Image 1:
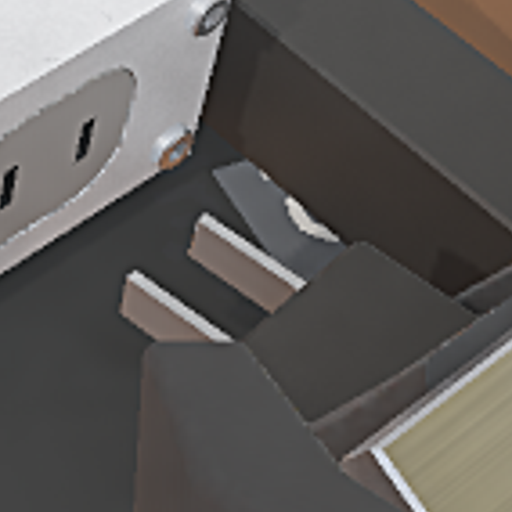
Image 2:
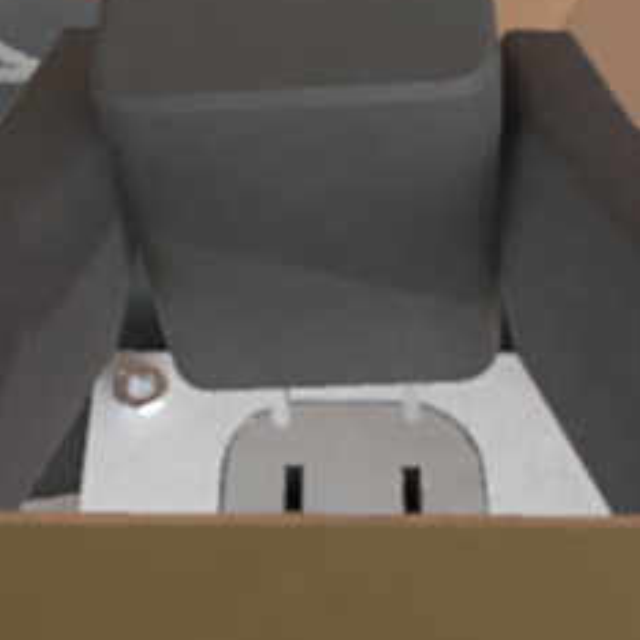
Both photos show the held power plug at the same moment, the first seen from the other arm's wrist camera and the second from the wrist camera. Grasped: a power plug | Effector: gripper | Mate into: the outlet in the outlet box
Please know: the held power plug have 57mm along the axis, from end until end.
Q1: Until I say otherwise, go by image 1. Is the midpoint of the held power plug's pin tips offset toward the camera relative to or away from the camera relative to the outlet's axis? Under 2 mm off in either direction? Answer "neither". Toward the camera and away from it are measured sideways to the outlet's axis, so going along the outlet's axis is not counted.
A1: neither
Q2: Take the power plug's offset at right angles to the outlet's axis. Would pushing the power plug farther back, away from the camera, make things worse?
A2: Yes
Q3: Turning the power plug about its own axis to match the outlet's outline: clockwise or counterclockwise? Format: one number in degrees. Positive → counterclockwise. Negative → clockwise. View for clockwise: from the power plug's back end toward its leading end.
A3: 0.0
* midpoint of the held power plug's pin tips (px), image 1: (161, 261)
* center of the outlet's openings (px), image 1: (46, 163)
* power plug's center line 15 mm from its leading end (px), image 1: (264, 335)
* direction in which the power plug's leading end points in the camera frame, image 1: [-0.70, -0.54, 0.48]
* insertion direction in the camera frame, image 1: [-0.63, -0.60, 0.49]
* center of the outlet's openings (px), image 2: (352, 496)
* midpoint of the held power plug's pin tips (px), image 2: (347, 395)
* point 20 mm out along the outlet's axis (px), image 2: (356, 397)
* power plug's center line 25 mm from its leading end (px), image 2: (327, 255)
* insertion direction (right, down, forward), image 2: [0.00, 0.74, 0.68]
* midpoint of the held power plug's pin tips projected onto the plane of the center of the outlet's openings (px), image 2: (344, 486)
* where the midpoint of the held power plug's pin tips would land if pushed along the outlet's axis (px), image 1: (51, 166)
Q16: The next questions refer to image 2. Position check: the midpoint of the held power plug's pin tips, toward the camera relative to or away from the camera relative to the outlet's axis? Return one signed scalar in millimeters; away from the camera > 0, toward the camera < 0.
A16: 1
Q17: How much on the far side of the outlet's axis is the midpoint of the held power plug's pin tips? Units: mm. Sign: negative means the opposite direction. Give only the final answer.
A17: 1
